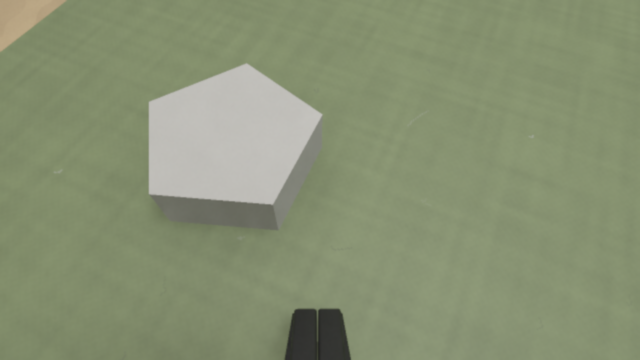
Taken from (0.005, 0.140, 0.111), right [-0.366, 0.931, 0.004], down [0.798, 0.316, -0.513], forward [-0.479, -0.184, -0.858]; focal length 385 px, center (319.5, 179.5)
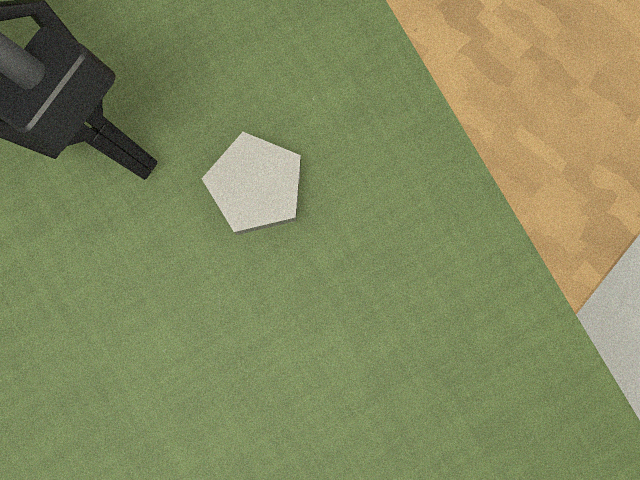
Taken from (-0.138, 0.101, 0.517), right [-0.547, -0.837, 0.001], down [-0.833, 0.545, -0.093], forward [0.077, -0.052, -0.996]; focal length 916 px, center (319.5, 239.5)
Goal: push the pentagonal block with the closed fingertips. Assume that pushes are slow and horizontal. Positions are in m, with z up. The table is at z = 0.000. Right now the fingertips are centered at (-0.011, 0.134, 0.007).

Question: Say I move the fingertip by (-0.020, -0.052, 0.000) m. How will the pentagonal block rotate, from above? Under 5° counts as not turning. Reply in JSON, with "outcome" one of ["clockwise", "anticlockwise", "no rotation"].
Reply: {"outcome": "clockwise"}

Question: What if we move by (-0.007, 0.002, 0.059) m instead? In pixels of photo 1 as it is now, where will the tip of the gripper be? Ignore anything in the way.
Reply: (347, 204)

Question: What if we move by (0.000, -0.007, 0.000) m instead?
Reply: (293, 319)

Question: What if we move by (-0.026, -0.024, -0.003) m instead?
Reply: (276, 217)

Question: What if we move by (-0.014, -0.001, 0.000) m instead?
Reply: (333, 276)

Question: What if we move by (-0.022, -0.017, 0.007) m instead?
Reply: (291, 223)

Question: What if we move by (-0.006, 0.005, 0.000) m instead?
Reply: (344, 313)
